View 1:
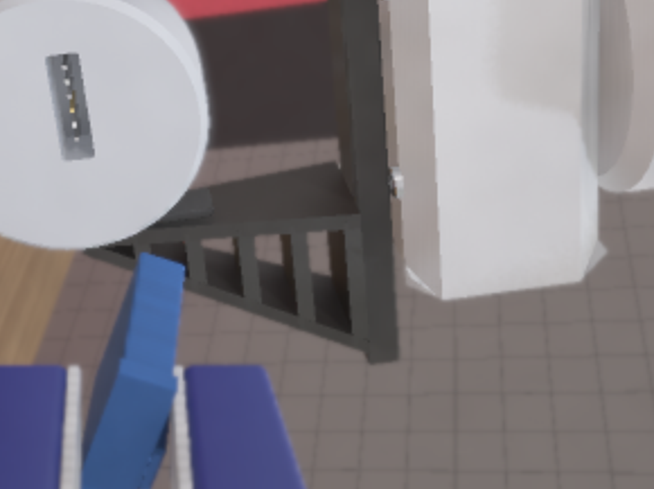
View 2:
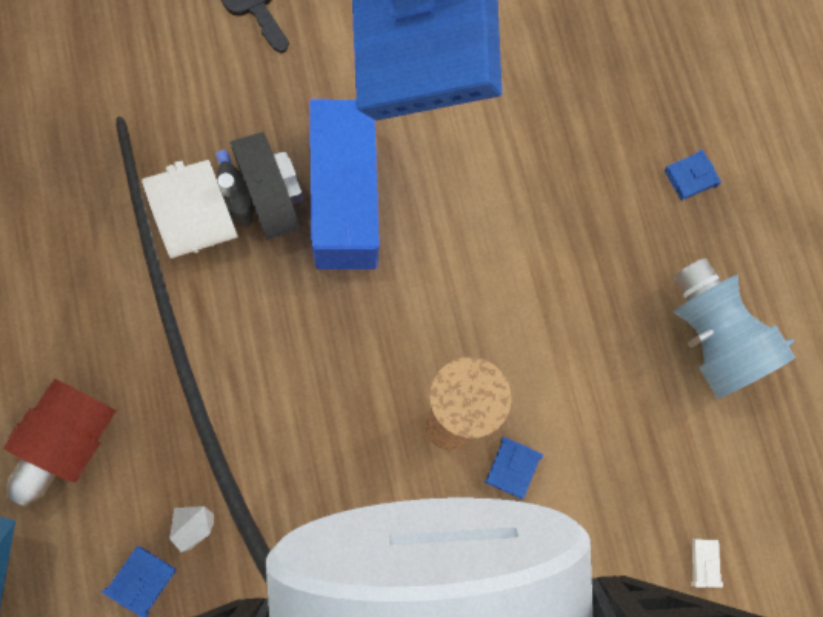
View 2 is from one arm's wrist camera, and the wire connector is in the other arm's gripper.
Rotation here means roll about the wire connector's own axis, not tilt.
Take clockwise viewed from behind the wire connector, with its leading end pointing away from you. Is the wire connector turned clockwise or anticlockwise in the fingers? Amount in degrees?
Clockwise, 17°

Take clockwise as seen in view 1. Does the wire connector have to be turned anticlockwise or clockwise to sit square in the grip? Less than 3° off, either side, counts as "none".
Anticlockwise

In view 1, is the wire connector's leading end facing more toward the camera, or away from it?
Away

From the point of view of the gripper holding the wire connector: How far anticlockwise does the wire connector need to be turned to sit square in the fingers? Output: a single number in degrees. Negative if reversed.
17
